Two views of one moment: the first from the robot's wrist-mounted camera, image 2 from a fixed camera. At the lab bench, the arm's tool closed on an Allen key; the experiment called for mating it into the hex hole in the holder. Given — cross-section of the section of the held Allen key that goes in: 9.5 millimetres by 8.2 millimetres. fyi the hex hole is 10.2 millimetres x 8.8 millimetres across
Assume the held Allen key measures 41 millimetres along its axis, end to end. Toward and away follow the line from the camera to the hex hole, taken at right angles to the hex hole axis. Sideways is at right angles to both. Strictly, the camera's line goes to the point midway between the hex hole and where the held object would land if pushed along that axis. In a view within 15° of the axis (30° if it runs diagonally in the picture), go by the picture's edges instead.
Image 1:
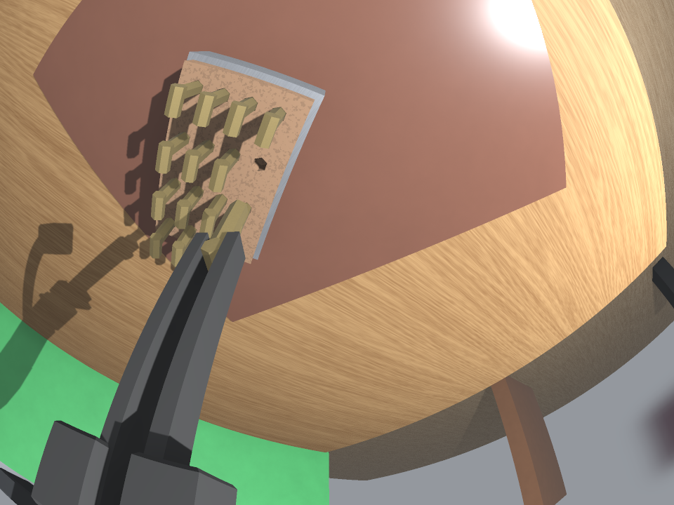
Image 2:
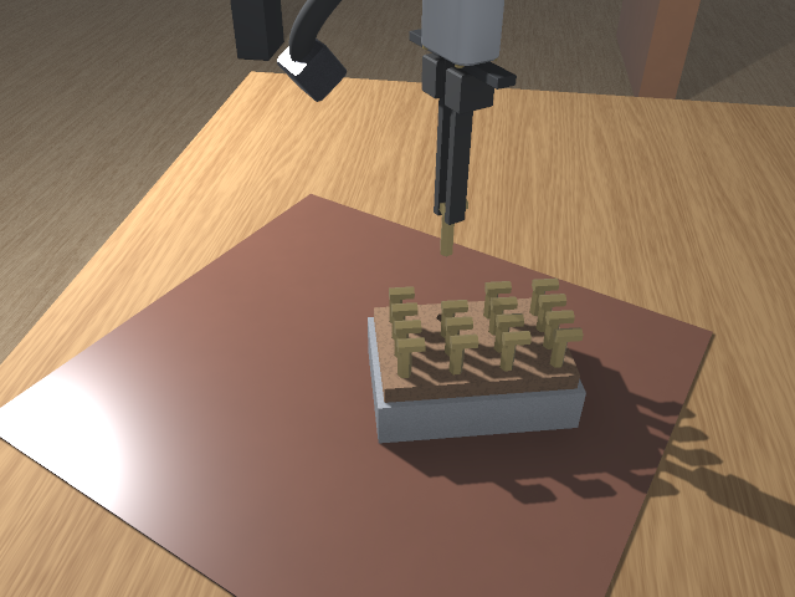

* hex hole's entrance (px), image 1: (259, 164)
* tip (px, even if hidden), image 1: (239, 207)
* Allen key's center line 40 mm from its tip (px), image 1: (212, 261)
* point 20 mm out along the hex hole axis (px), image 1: (252, 176)
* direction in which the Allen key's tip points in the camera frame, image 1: [-0.02, -0.61, 0.79]
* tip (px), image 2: (446, 253)
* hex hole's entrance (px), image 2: (443, 317)
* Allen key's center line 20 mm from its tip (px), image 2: (447, 228)
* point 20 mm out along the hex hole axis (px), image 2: (444, 296)
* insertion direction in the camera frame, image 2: [-0.01, 0.79, 0.61]
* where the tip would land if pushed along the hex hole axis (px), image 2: (442, 315)
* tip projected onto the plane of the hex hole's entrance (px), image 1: (262, 165)
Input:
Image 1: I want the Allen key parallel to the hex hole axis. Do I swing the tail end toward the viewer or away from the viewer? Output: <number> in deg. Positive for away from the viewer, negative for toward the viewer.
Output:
0
